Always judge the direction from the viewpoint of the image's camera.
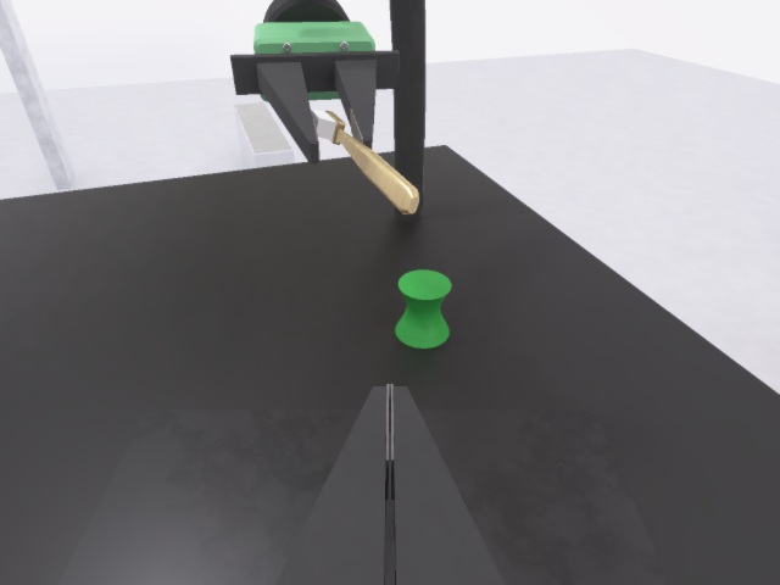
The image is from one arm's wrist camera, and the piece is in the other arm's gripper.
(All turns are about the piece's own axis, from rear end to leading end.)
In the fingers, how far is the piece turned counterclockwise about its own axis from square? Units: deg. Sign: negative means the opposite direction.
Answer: -18.6
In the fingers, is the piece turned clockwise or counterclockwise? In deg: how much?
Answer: clockwise, 18.6 deg
